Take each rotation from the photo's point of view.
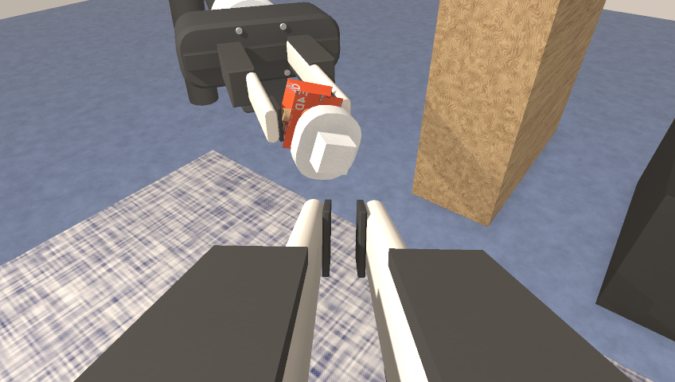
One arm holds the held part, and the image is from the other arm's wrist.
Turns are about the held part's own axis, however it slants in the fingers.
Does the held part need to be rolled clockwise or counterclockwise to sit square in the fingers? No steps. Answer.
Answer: Counterclockwise

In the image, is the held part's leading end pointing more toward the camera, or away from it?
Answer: Toward
